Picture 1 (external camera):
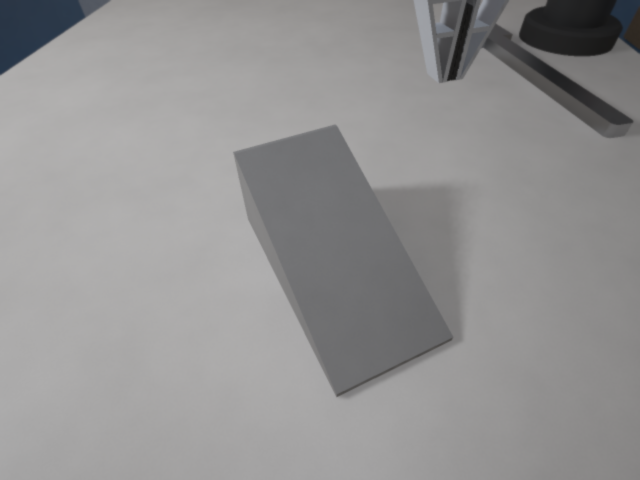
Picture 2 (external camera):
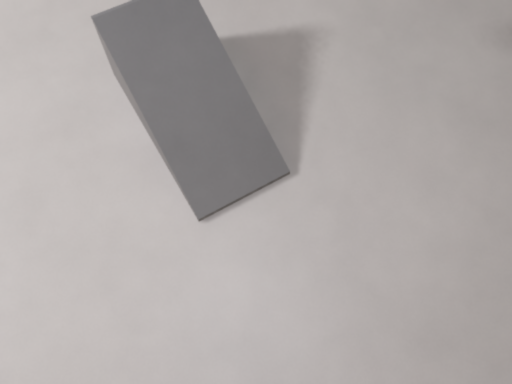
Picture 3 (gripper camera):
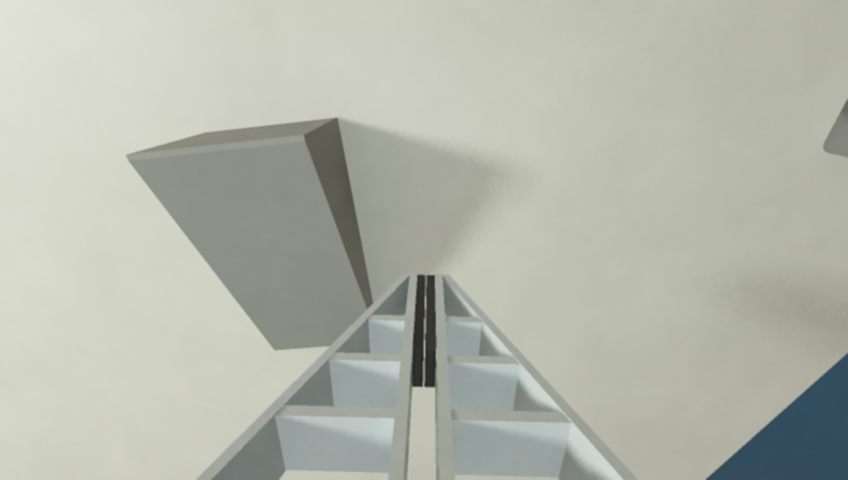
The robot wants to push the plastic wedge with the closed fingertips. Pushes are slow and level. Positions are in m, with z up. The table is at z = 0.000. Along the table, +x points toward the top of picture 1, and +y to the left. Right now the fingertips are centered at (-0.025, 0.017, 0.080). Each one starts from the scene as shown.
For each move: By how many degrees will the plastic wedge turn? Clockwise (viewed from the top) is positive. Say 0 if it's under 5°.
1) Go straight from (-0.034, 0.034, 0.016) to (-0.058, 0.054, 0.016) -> 13
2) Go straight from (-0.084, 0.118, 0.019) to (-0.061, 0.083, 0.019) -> 0
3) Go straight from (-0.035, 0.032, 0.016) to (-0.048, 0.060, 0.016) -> 0
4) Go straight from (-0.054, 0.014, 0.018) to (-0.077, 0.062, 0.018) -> 30
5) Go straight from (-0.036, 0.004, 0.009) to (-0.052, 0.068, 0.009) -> 0
